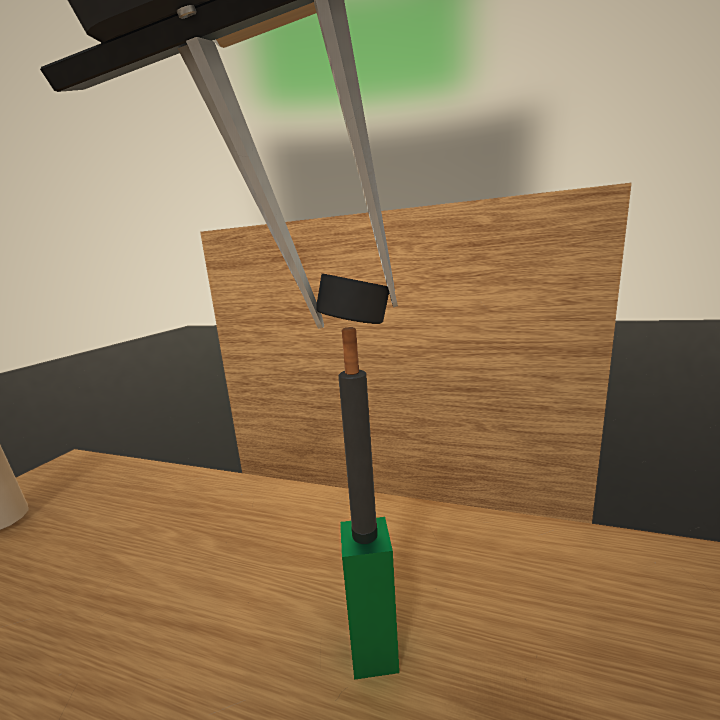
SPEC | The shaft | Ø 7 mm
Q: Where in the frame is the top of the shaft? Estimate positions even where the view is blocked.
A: x=348, y=328
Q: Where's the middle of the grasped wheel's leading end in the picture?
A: x=349, y=316
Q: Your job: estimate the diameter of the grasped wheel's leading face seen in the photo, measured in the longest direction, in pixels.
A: 68 px
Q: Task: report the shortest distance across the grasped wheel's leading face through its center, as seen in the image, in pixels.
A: 7 px
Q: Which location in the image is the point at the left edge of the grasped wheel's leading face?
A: x=315, y=310
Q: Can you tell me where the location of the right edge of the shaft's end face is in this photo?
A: x=354, y=327
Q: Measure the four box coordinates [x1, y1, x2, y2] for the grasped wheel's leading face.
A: [315, 310, 382, 324]
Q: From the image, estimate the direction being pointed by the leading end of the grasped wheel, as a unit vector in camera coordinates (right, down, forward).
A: [-0.19, 0.96, 0.20]
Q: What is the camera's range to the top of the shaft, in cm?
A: 17.6 cm
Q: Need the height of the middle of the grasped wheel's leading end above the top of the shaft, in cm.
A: 0.56 cm
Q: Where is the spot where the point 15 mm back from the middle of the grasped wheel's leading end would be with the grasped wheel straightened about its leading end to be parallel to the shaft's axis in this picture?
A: x=346, y=284
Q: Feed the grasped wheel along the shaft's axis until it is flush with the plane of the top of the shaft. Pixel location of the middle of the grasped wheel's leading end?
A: x=350, y=328
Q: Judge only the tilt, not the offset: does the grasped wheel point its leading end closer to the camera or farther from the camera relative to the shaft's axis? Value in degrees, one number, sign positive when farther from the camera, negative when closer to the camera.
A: -2.8
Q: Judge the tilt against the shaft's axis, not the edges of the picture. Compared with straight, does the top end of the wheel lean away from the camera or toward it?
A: away
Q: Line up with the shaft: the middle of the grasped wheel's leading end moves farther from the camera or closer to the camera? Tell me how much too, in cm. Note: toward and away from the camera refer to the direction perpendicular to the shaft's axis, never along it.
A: Can't tell exactly from this view: probably between 0.60 cm closer and 0.60 cm farther. A closer look or another angle would help.
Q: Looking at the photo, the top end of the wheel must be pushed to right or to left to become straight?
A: left
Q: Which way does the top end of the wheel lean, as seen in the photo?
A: Right
